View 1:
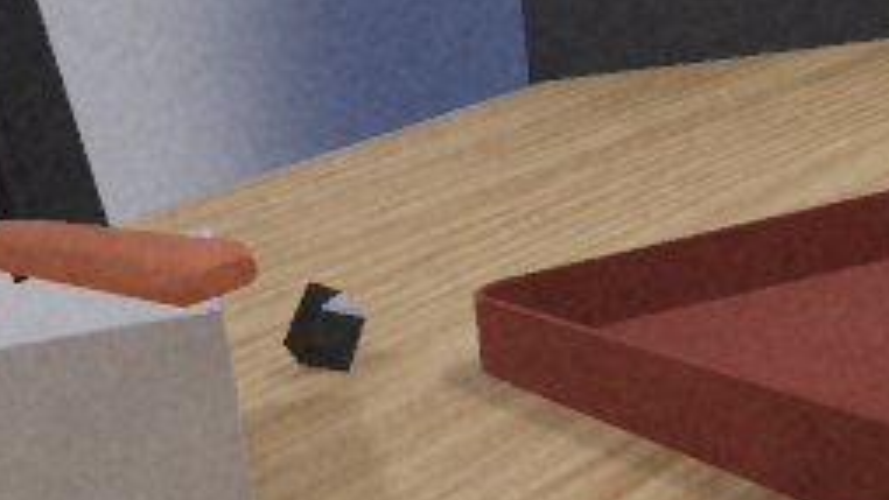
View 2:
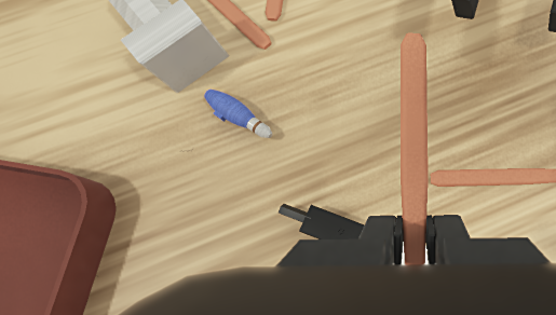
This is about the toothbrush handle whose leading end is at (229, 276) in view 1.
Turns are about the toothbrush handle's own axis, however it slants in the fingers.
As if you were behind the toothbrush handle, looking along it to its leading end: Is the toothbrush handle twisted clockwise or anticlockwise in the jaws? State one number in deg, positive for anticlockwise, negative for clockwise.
-6
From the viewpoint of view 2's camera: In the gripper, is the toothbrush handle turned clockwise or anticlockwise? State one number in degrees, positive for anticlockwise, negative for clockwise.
-6
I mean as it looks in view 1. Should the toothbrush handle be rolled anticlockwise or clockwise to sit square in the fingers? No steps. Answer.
Clockwise
